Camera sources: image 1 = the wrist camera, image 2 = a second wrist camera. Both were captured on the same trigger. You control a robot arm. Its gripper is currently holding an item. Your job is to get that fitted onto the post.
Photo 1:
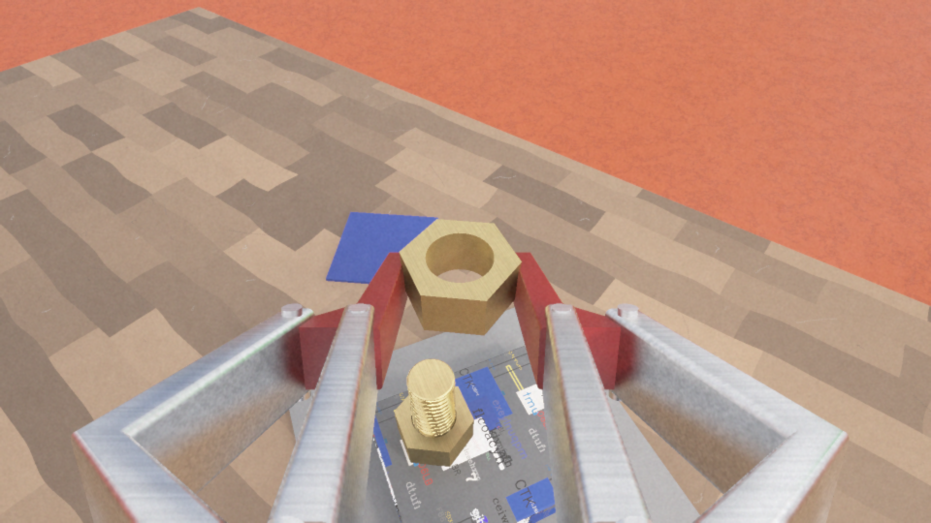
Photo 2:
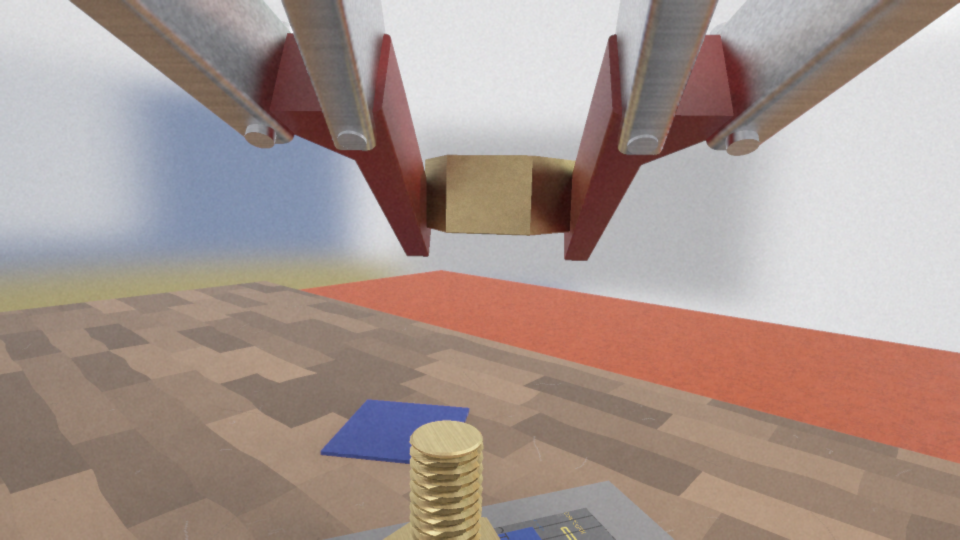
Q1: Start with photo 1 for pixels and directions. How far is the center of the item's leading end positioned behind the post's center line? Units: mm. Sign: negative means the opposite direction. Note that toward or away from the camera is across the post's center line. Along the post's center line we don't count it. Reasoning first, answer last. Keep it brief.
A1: Photo 1: leading end at [459, 292], post at [430, 378]
Photo 2: leading end at [496, 229], post at [446, 435]
Let g be the gap along the axis, d the offset away from photo 1's camera, and s the offset to the right in photo 1
s ≈ 11.8 mm
In photo 1 it looks 26.1 mm out along the axis: 0.5 g + 0.86 d - 0.05 s = 26.1
In photo 2 it looks 48.7 mm out along the axis: 0.89 g + 0.45 d - 0.02 s = 48.7
Solving: g = 55.7 mm, d = -1.3 mm
Answer: -1.3

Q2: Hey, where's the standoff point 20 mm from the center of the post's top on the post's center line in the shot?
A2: [428, 351]

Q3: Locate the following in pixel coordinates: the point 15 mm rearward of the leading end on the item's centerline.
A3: [459, 261]

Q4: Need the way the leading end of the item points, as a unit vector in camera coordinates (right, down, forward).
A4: [0.00, 0.68, 0.73]

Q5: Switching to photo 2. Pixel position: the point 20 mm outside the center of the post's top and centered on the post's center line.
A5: [447, 363]

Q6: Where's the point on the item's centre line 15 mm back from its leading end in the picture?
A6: [498, 168]

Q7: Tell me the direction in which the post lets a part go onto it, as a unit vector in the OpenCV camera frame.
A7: [-0.02, 0.99, 0.15]

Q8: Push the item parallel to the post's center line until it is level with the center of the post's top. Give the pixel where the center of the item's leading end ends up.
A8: [491, 438]

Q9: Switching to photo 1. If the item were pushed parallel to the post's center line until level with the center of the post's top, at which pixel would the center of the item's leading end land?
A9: [459, 379]

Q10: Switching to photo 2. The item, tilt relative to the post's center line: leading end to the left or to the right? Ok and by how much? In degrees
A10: 0 degrees

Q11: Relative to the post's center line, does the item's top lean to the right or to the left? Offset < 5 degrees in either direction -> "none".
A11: none
